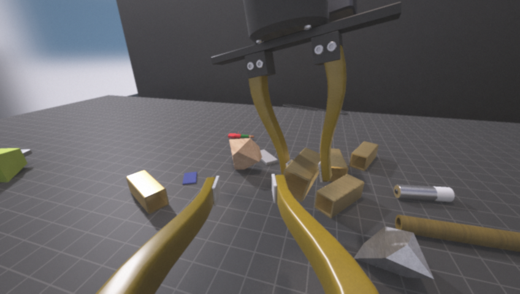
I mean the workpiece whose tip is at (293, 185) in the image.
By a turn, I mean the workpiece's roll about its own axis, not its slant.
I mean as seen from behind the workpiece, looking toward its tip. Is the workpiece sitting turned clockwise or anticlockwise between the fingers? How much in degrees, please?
26° anticlockwise
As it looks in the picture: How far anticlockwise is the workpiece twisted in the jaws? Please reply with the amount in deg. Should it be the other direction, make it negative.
-26
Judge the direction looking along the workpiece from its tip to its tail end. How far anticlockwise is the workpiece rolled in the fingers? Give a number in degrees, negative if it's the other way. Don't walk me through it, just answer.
-26
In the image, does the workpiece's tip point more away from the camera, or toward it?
Toward
